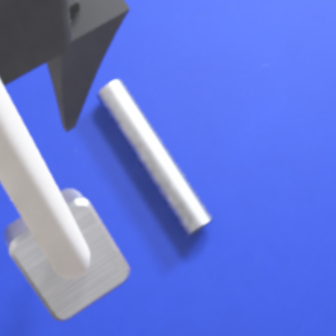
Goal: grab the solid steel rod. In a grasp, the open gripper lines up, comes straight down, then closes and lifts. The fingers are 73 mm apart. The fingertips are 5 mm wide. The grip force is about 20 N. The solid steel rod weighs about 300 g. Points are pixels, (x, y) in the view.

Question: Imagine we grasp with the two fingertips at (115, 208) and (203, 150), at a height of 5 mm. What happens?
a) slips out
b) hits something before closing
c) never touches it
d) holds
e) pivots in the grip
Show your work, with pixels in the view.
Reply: Way in: clear.
The fingers overlap it by 16 mm from their tips.
Width at the pads: 21 mm
Once gripped, the pads press on it about 5° from head-on.
Weight: about 300 g
Center of mass: (153, 157), 14 mm horizontally from the middle of where it's gripped
The pads can hold that.
Answer: d
